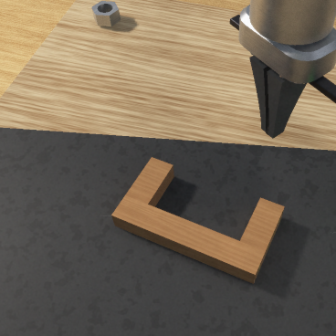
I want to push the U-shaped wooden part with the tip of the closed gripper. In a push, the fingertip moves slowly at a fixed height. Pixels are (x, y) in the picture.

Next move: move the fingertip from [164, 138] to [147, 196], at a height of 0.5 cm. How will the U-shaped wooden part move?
It slides, and turns counterclockwise by about 25° (seen from above).
